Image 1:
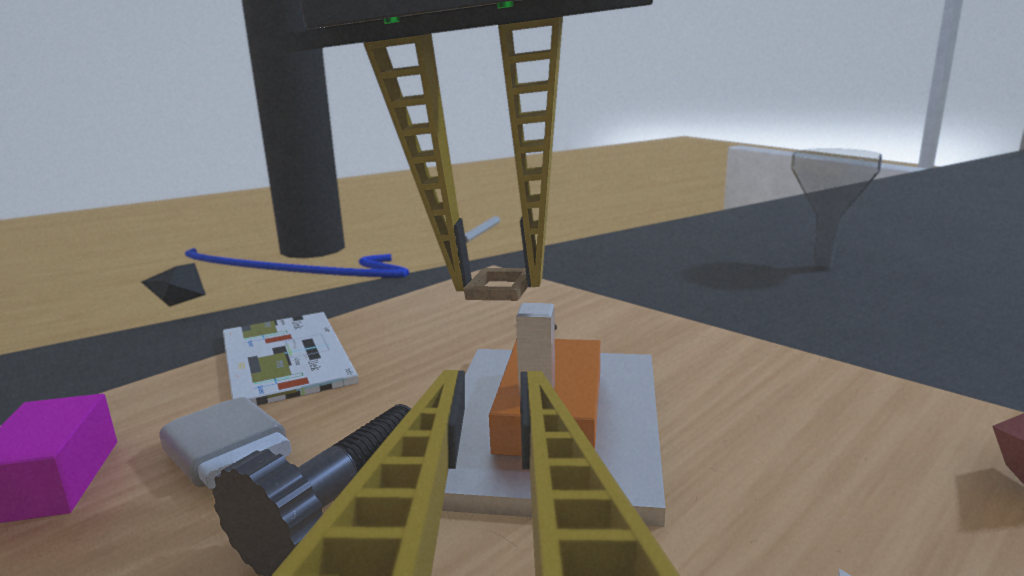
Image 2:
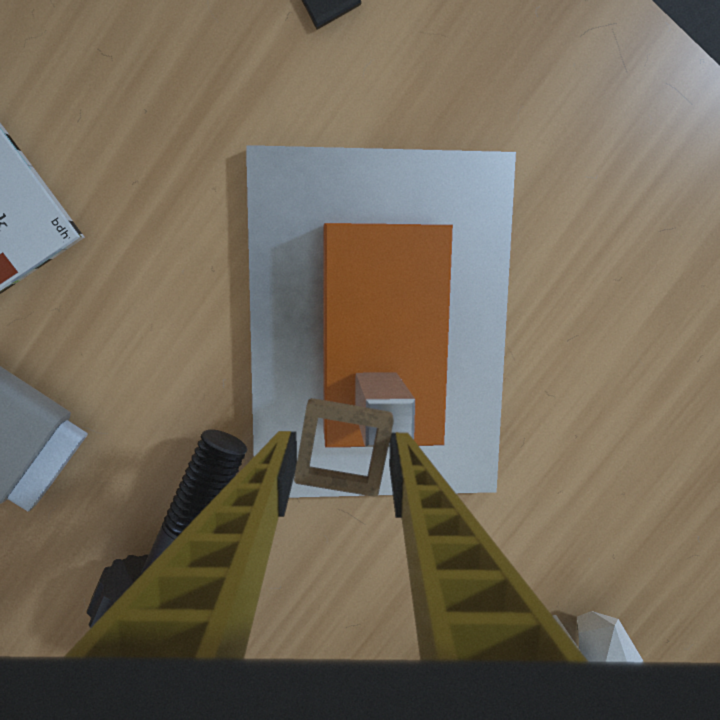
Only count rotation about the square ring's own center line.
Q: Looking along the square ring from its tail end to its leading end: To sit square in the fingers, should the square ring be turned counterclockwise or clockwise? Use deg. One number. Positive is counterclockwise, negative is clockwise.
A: 10

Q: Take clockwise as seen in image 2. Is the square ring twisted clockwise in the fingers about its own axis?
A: Yes
